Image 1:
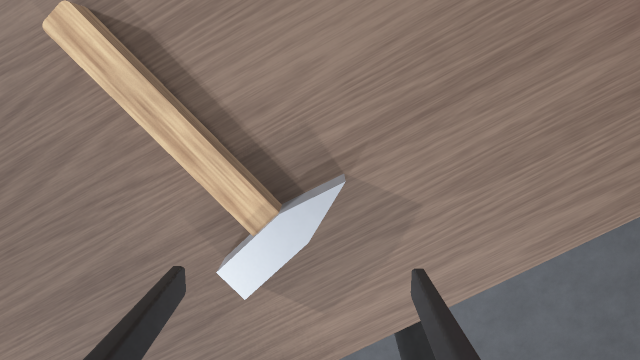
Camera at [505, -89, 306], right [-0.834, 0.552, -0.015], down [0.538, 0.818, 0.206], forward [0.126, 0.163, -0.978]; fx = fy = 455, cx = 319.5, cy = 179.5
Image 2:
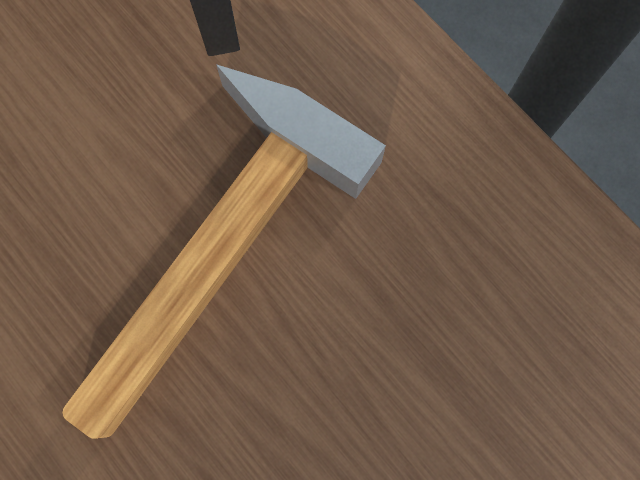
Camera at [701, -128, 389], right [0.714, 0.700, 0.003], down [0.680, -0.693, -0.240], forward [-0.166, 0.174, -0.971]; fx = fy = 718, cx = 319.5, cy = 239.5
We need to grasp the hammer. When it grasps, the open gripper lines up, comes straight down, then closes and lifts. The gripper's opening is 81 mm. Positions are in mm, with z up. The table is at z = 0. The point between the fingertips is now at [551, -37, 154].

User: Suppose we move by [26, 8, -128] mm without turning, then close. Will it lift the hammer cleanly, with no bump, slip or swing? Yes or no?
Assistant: No

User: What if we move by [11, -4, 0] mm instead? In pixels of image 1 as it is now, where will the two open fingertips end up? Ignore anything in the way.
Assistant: [153, 286] and [378, 289]

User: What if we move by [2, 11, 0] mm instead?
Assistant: [200, 306] and [423, 308]
